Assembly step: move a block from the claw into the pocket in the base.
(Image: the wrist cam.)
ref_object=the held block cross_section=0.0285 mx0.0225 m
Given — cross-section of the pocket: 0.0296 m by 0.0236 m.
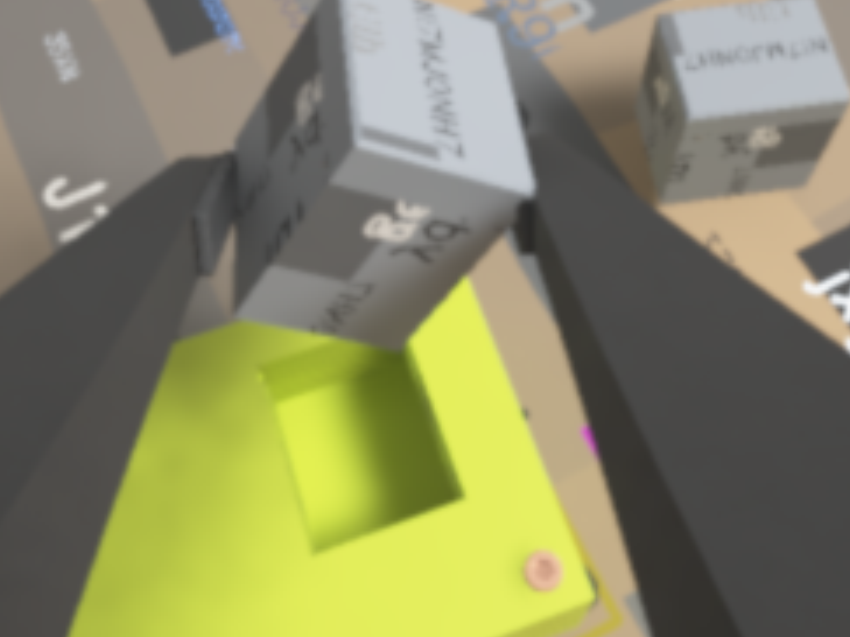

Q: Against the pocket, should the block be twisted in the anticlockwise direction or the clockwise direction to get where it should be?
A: anticlockwise

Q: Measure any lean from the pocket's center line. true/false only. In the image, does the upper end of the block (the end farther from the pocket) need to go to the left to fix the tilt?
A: true

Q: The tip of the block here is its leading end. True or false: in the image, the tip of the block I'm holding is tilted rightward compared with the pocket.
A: False

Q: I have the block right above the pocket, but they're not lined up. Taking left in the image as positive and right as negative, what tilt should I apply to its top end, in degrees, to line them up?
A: 34.0°

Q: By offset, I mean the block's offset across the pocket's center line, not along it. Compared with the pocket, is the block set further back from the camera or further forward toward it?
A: Further back

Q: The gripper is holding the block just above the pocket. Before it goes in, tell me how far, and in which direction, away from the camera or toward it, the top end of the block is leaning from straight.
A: 5.9 degrees, away from the camera

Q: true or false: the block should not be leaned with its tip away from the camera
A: false
